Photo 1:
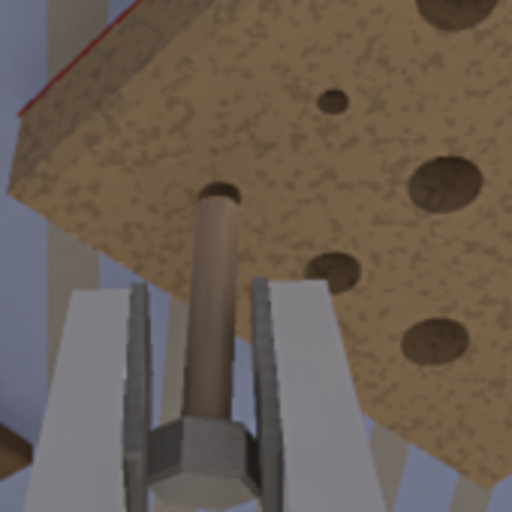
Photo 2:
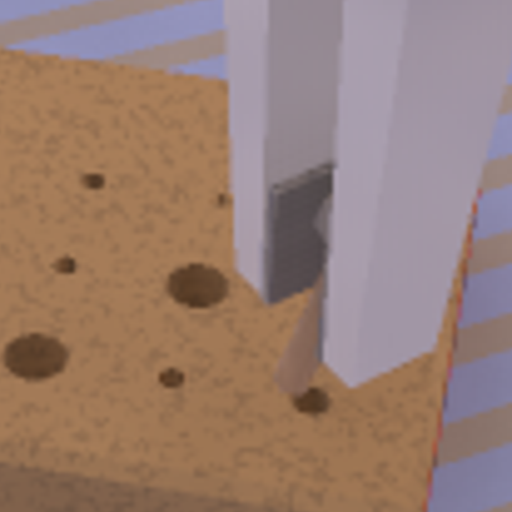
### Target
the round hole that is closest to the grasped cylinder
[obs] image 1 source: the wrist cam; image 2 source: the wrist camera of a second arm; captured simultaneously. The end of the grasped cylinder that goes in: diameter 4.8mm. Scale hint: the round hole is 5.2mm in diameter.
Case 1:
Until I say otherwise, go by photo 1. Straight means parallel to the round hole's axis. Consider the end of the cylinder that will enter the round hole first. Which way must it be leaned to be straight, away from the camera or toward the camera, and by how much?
Away from the camera, 15.6°

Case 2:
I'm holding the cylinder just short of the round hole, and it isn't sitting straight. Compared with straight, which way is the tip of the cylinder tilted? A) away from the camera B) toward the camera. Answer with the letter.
B

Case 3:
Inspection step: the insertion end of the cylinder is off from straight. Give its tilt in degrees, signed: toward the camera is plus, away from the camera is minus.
15.6°

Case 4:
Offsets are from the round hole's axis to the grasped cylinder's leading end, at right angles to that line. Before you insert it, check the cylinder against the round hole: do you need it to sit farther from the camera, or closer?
Farther

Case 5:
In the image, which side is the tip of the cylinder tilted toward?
Right
